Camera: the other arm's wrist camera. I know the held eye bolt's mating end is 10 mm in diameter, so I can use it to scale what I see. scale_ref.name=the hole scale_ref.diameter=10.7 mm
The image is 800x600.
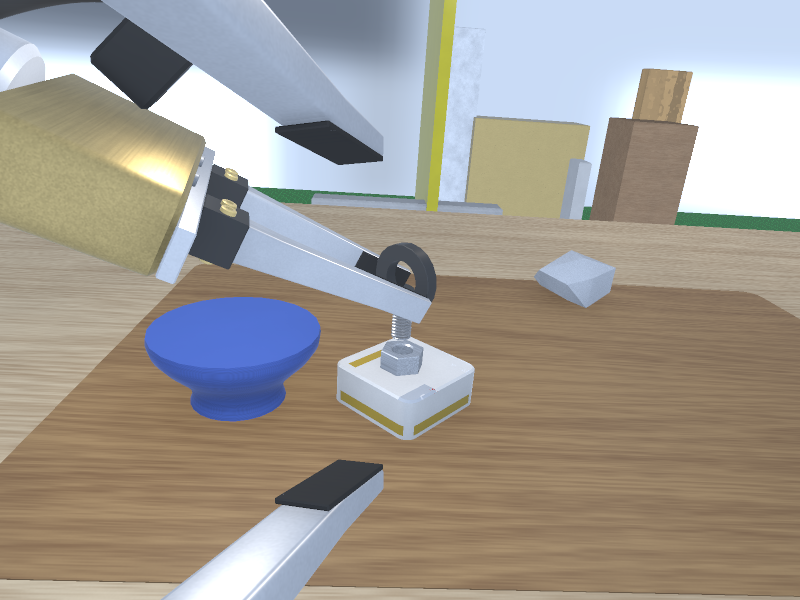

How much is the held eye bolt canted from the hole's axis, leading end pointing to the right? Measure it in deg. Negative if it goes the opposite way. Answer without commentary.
0
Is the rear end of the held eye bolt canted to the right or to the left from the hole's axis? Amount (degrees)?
0°
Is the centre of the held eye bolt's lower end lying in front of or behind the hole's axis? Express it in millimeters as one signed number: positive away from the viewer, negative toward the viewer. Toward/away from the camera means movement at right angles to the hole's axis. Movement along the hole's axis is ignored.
0.9
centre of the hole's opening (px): (402, 348)
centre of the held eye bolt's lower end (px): (400, 336)
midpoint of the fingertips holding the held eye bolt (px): (413, 294)
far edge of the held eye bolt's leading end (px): (401, 332)
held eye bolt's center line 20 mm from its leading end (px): (403, 298)
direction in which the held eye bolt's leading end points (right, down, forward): [-0.07, 0.93, 0.36]
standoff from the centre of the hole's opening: 6.4 mm
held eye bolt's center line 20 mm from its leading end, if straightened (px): (403, 298)
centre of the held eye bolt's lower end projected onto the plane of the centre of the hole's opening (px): (400, 347)
